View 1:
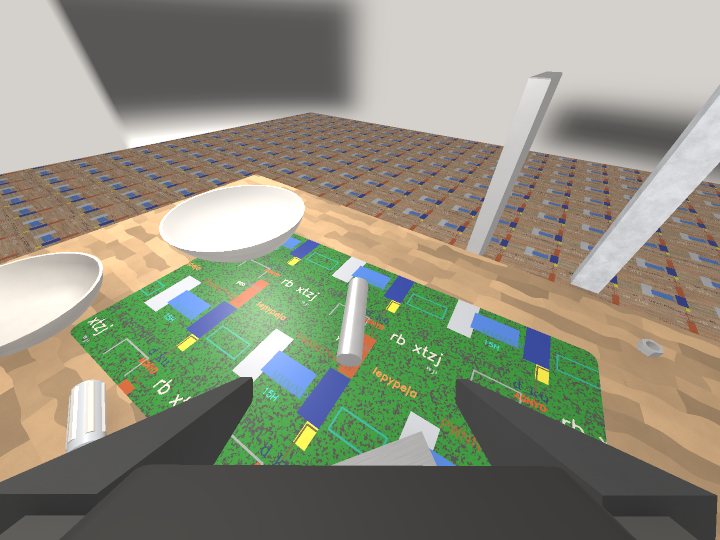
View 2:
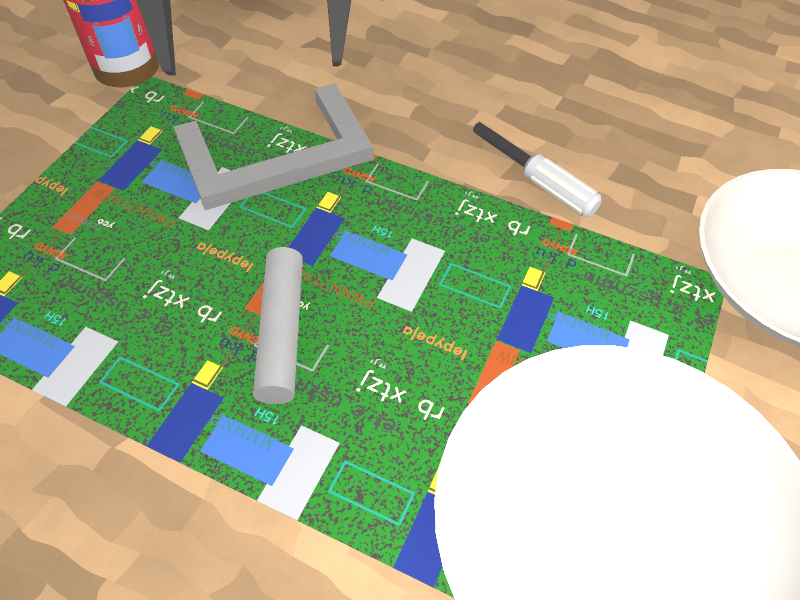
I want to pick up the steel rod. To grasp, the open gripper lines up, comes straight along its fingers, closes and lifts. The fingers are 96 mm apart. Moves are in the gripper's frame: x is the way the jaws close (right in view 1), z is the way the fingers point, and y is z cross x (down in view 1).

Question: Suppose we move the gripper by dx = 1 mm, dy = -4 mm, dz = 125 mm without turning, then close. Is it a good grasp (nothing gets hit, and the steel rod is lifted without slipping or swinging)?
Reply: No

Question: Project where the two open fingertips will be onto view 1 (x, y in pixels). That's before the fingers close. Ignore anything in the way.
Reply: (306, 321) and (405, 322)

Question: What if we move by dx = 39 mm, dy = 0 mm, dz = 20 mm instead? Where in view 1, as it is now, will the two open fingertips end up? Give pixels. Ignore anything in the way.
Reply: (339, 371) and (510, 372)

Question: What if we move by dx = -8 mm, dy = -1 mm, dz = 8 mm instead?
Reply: (244, 379) and (434, 381)

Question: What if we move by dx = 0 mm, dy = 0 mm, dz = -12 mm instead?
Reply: (241, 402) and (465, 403)

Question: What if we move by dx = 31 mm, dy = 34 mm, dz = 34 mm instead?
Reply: (326, 416) and (482, 417)

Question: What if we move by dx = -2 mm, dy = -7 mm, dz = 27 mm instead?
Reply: (269, 353) and (434, 355)

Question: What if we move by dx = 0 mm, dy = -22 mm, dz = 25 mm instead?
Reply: (272, 329) and (439, 331)

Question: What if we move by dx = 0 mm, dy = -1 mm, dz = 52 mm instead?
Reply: (284, 350) and (425, 351)

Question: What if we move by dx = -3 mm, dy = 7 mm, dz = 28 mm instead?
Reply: (267, 377) and (432, 378)
